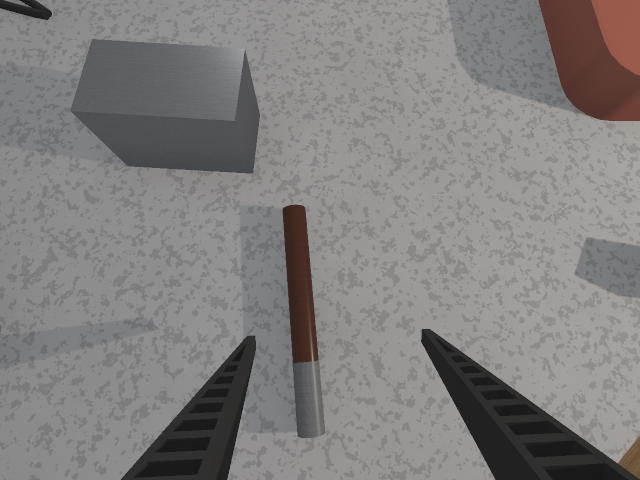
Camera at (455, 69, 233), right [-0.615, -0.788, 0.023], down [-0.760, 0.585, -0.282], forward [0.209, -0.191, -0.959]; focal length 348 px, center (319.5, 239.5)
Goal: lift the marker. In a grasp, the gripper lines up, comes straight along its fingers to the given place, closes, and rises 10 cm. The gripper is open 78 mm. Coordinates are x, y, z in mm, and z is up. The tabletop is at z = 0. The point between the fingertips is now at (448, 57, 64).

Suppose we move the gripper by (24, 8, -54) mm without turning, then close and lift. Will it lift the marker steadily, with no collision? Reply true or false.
true
